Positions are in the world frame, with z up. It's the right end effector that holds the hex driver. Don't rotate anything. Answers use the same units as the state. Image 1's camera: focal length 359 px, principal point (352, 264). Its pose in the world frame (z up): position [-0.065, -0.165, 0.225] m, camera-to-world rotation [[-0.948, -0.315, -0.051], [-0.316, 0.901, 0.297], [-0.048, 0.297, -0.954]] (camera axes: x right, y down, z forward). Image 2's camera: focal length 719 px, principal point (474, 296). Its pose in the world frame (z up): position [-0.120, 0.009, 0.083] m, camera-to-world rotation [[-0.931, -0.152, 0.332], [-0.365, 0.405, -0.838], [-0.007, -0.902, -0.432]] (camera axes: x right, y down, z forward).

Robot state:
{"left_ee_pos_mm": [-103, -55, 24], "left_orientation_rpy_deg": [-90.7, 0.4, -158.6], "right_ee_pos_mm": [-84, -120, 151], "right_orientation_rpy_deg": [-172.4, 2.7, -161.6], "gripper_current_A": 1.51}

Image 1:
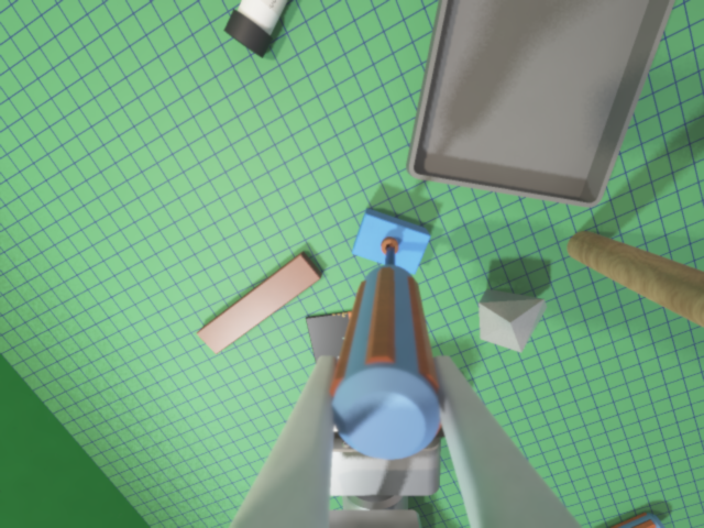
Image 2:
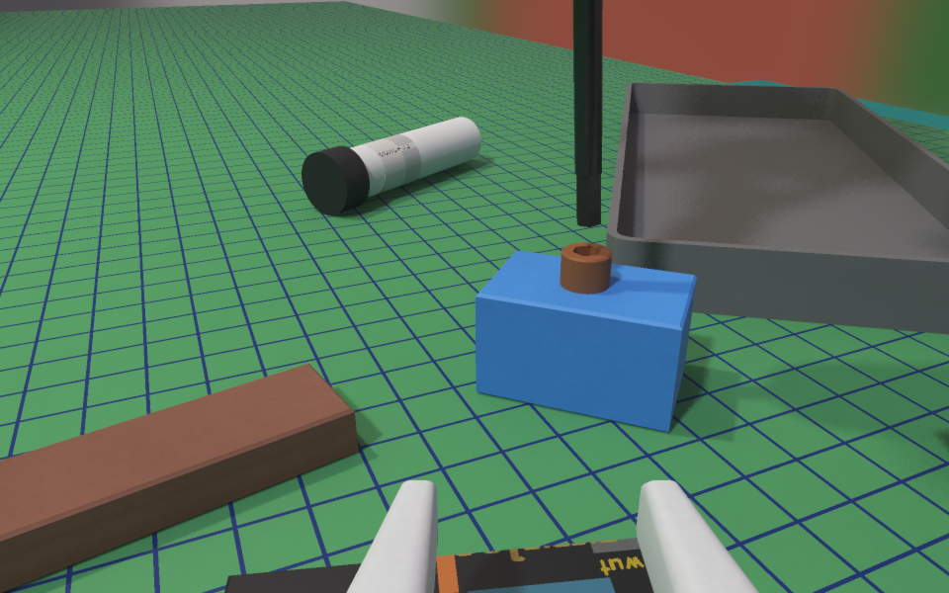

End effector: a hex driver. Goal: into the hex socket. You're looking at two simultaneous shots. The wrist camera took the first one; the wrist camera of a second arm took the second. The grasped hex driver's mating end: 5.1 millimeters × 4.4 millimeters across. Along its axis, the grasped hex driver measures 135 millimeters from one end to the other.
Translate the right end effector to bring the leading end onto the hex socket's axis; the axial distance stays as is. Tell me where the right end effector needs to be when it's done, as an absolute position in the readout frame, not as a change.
[-84, -120, 151]
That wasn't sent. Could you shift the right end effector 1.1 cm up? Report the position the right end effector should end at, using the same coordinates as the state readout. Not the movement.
[-84, -120, 162]
